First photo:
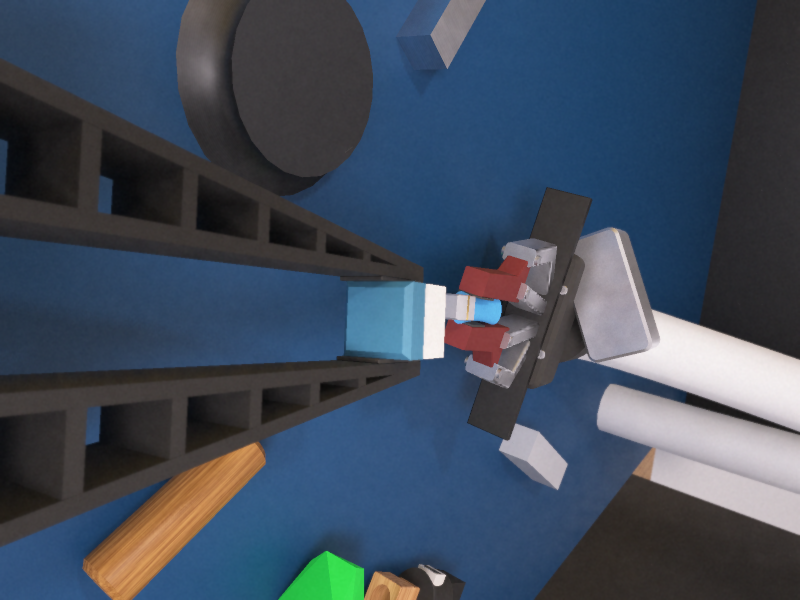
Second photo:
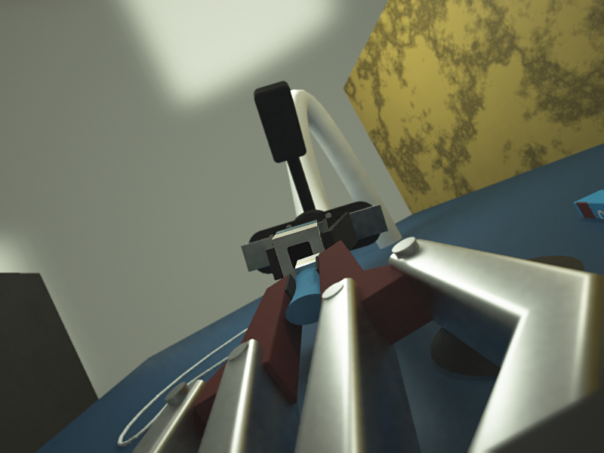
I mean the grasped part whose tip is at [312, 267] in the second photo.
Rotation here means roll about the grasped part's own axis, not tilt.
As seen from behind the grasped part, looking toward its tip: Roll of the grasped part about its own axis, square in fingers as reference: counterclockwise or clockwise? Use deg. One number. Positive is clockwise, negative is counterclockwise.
14
